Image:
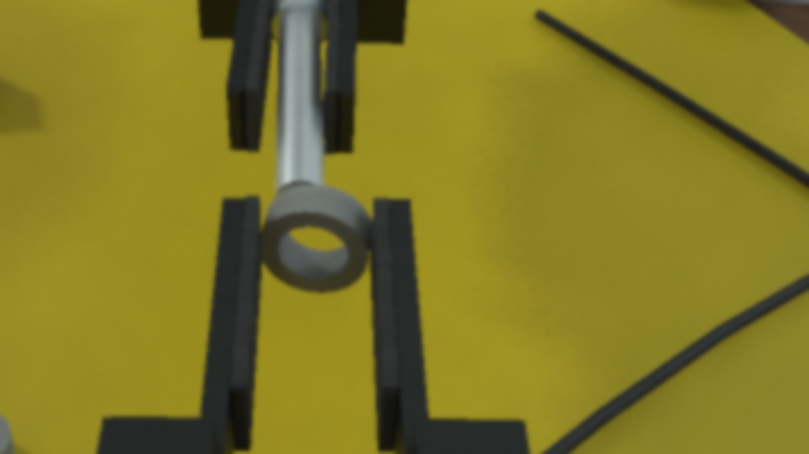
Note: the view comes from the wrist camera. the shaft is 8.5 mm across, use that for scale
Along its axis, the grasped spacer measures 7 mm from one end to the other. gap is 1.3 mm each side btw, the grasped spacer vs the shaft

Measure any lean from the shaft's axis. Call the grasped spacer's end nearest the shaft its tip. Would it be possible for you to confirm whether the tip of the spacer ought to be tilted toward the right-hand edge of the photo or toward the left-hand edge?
It ought to be tilted toward the left-hand edge.
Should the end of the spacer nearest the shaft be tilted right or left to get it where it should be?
left
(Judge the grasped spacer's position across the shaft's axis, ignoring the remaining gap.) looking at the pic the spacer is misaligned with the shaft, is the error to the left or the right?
to the right
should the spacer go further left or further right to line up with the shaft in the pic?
further left
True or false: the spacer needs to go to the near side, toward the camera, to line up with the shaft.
False
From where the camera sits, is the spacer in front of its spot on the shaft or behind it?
in front
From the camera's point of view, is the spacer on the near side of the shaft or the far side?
The near side.
